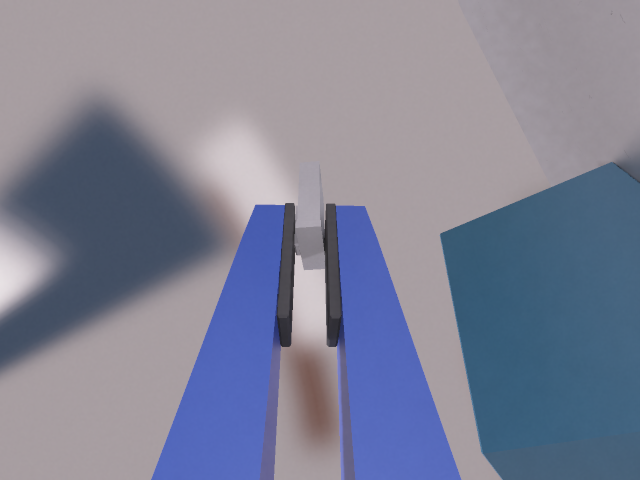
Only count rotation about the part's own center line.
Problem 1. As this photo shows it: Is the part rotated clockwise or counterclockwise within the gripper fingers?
Counterclockwise

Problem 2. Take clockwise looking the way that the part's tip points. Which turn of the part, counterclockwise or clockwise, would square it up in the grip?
Clockwise

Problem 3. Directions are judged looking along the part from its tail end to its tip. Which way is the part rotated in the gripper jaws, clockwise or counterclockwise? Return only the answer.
Counterclockwise

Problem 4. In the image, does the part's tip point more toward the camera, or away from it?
Away
